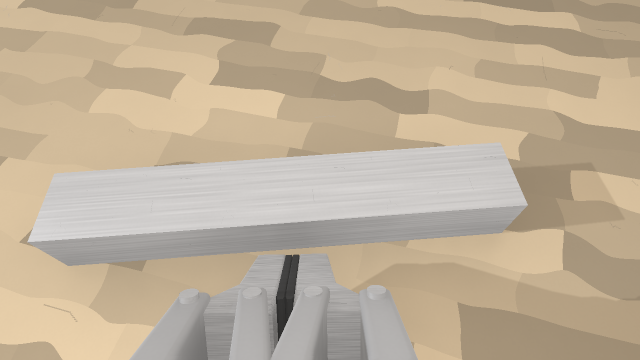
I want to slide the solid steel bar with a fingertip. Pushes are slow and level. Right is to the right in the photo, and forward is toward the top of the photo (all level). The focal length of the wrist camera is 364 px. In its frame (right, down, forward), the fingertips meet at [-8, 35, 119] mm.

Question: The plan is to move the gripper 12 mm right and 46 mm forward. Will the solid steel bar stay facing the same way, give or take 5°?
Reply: No
